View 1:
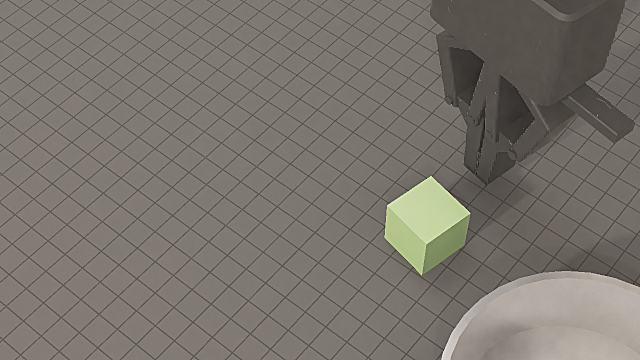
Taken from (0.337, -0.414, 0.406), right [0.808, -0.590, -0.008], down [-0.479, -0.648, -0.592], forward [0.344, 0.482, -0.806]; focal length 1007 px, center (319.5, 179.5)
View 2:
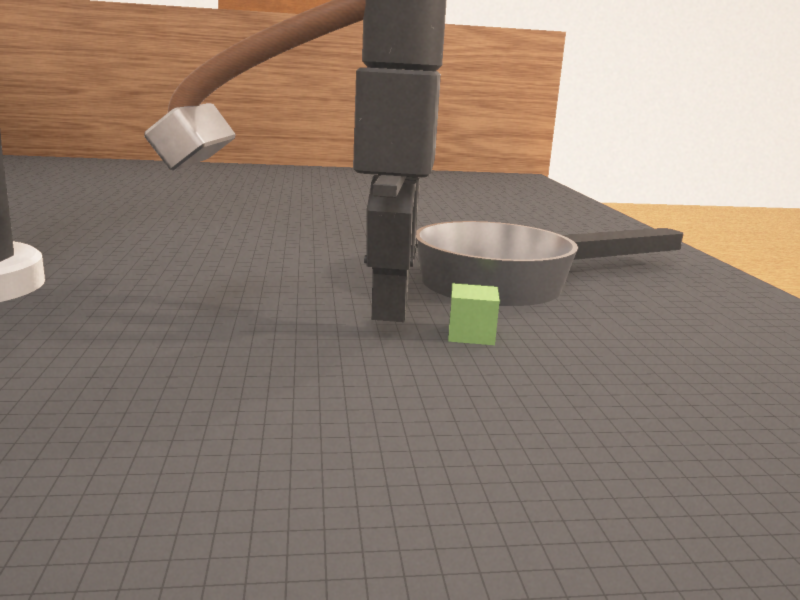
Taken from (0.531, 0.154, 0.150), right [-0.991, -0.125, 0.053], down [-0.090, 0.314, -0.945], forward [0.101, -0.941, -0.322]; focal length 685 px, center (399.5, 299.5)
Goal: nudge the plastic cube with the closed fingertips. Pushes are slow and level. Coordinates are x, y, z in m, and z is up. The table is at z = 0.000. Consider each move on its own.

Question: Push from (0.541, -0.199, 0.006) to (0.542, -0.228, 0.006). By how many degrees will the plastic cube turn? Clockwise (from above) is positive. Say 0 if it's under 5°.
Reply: 41

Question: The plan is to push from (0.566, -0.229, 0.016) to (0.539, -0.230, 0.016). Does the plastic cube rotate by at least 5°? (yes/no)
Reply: no

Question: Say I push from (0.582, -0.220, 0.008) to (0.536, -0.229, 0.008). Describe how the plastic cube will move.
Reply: It slides along with almost no turn.

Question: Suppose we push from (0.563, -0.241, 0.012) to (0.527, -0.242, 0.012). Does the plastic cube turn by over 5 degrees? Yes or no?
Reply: Yes
